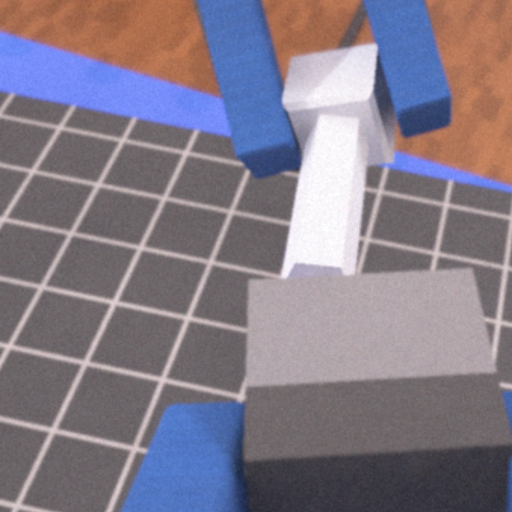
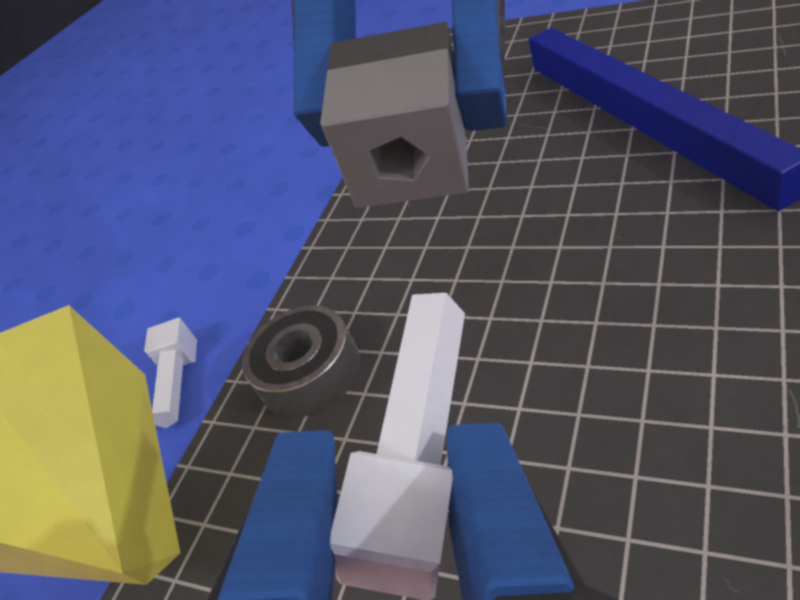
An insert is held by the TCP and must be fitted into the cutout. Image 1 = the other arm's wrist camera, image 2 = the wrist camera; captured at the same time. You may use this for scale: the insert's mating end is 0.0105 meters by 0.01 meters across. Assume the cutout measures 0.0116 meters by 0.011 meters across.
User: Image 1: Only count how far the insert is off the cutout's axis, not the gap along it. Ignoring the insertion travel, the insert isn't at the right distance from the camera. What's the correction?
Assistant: Bring it closer to the camera.
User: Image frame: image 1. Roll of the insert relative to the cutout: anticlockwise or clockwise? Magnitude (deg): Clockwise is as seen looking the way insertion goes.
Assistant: 13.0° clockwise
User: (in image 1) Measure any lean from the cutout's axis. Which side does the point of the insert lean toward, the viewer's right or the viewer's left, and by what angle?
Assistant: The viewer's left, 8.3°
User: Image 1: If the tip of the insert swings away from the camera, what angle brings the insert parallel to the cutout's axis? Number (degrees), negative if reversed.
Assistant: -5.4
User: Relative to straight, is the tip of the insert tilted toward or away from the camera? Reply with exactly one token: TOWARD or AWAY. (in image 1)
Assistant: AWAY
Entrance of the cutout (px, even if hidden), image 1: [361, 350]
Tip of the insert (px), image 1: [316, 286]
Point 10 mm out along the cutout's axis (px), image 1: [356, 293]
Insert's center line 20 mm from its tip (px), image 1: [329, 194]
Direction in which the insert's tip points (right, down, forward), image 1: [-0.07, 0.65, -0.75]
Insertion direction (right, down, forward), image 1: [0.07, 0.58, -0.81]
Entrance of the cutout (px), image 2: [398, 161]
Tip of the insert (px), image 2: [435, 309]
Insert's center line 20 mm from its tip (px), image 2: [417, 400]
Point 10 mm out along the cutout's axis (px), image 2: [396, 198]
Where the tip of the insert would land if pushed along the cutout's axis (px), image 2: [434, 202]
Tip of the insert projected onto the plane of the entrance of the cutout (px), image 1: [323, 431]
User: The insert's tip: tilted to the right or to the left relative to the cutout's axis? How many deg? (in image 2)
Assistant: 9.1° right
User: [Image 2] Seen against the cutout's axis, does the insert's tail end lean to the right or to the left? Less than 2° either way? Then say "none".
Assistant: Left
